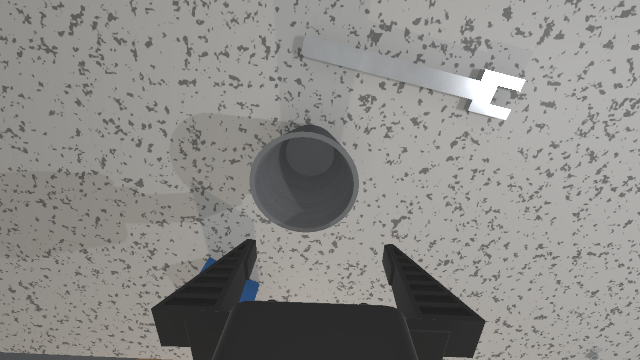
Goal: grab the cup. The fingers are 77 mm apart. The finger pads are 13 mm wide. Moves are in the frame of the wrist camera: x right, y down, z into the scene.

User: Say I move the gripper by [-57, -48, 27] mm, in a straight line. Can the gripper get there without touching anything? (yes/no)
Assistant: yes

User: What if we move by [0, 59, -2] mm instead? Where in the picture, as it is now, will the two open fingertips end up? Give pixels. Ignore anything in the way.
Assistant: [255, 347] and [383, 352]

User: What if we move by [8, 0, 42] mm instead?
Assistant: [279, 234] and [380, 238]

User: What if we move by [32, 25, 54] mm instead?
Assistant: [311, 262] and [407, 266]

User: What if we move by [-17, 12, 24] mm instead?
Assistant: [239, 257] and [350, 261]
